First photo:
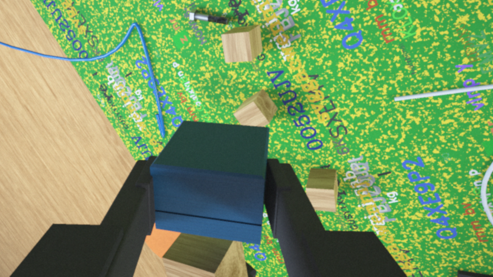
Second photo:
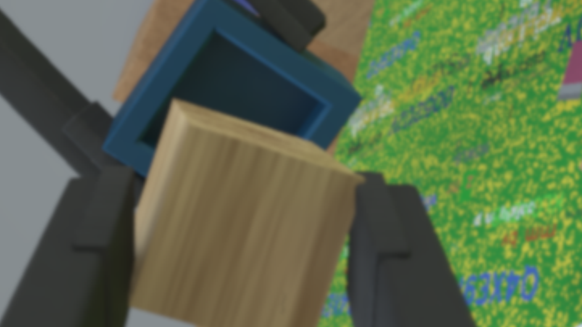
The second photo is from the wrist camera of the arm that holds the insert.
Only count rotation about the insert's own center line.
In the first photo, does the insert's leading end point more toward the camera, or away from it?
toward
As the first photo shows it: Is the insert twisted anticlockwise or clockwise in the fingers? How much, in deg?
anticlockwise, 17 deg
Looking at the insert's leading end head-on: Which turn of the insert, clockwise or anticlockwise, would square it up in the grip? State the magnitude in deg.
clockwise, 17 deg
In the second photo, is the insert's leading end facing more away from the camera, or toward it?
away
